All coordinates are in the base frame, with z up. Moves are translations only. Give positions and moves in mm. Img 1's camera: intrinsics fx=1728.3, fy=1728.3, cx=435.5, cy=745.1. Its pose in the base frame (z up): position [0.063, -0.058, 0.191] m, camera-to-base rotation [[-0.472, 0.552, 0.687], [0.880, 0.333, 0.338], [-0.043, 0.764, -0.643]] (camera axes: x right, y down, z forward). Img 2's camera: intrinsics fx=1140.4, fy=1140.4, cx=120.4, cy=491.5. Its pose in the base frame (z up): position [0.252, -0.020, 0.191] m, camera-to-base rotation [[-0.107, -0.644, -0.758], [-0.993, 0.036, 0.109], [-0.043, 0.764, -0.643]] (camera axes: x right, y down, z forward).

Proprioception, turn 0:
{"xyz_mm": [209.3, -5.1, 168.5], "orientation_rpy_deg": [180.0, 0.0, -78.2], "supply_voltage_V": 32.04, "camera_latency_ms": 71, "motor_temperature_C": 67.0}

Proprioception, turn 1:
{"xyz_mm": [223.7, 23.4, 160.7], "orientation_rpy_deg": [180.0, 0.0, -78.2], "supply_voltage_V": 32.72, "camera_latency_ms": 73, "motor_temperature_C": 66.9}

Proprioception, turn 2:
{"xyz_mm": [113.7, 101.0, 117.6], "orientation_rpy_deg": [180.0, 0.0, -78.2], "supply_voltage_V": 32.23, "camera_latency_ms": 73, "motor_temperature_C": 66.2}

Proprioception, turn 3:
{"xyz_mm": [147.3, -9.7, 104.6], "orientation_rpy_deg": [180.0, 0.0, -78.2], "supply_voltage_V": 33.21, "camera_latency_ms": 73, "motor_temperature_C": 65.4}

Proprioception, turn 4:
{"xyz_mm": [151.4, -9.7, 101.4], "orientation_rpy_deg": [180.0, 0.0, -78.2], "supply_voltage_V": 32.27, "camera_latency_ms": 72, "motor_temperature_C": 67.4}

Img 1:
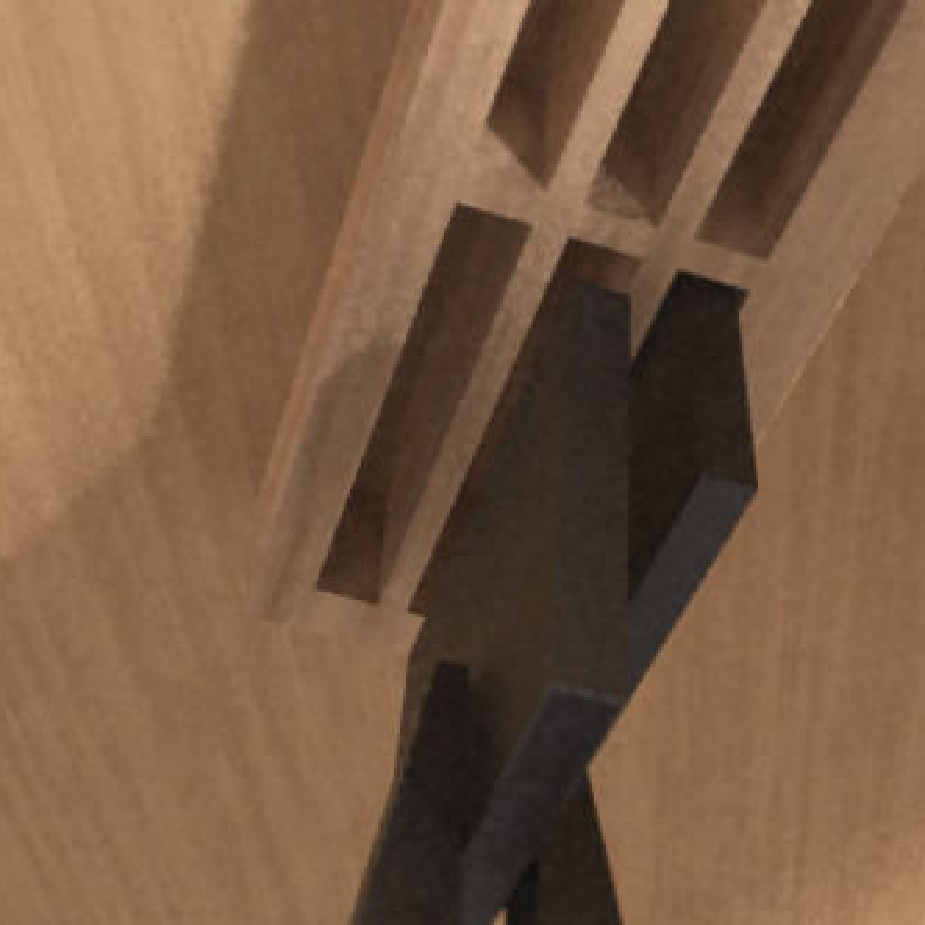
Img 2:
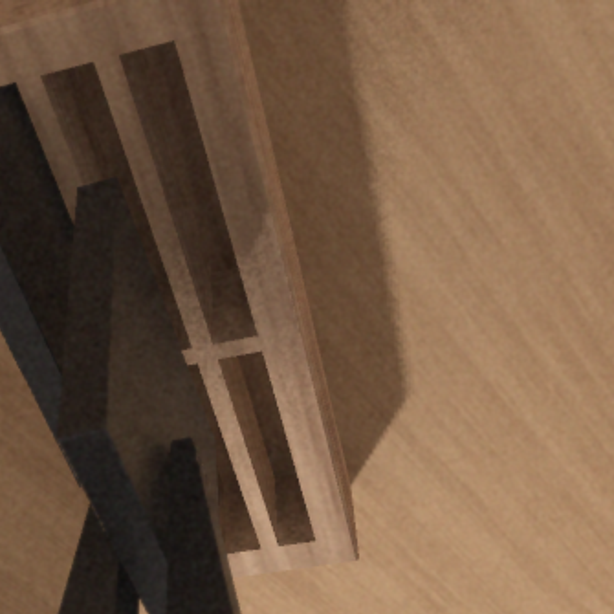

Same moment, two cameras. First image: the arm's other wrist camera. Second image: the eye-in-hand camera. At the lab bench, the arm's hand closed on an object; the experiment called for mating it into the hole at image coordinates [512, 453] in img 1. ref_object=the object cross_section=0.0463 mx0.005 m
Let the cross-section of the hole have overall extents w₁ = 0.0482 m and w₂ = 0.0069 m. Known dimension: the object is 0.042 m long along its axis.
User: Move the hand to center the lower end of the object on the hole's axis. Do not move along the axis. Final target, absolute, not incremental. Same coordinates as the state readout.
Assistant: [157.4, -5.9, 101.4]
